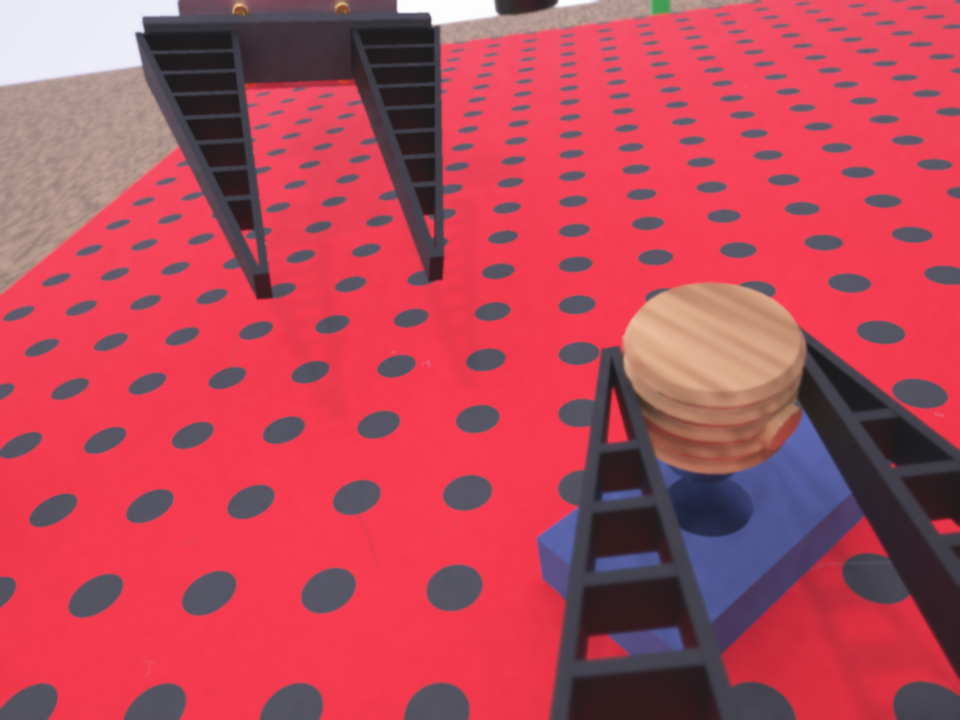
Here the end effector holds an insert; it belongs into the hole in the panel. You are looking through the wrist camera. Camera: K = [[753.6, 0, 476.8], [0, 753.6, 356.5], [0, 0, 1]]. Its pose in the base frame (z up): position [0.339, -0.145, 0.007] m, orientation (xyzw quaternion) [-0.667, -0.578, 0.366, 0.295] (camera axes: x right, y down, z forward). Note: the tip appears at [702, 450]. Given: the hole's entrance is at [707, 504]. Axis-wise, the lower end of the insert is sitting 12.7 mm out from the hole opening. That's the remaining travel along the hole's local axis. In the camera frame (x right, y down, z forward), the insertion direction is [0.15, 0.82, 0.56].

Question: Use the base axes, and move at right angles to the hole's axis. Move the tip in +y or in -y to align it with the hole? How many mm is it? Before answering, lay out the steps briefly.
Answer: Move right ≈ 1.4 mm, along [0.32, 0.95, 0.00]
Move away from the camera ≈ -2.9 mm, along [-0.95, 0.32, 0.00]
y: 1.4 × 0.95 + -2.9 × 0.32 = 0.4 mm
Final answer: 0.4 mm +y
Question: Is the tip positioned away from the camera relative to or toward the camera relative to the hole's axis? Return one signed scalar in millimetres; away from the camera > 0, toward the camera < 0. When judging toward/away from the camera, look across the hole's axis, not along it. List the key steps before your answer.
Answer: Tip at [702, 450], hole at [707, 504]
Gap along the axis ≈ 12.7 mm
Pushed straight in, it lands at [700, 493]
Its miss has a component of 9.7 px away from the camera
Scale that way ≈ 3.33 px/mm
Offset = 9.7 / 3.33 = 2.9 mm
Final answer: 2.9
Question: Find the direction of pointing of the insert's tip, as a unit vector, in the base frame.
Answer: [-0.15, 0.01, -0.99]
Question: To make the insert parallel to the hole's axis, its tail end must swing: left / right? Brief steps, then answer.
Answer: Tip at [702, 450]
30 mm back along its center line: [712, 345]
If it were straight, that would be at [705, 330]
The difference has a component of 7.2 px right
At about 5.67 px/mm, that's 7.2 / 5.67 = 1.3 mm
Its tail end leans asin(1.3 / 30) = 2° that way, so its tip points left
Final answer: left
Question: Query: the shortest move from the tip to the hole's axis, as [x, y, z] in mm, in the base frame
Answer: [3.2, 0.4, 0.0]
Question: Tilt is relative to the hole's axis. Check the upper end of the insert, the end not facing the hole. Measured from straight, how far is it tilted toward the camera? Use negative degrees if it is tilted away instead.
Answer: 9°
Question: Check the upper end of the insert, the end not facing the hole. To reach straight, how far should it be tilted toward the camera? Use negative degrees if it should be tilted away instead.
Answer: -9°
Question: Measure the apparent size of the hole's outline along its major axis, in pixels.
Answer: 90
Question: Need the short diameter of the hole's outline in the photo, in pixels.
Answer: 62
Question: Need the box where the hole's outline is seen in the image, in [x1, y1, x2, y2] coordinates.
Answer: [663, 474, 753, 536]
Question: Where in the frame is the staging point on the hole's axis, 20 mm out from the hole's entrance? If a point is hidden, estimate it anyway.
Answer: [709, 433]
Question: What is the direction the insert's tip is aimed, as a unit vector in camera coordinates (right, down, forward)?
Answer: [0.14, 0.72, 0.68]
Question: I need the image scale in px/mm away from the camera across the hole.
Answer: 3.4
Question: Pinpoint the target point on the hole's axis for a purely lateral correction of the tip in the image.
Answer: [708, 460]
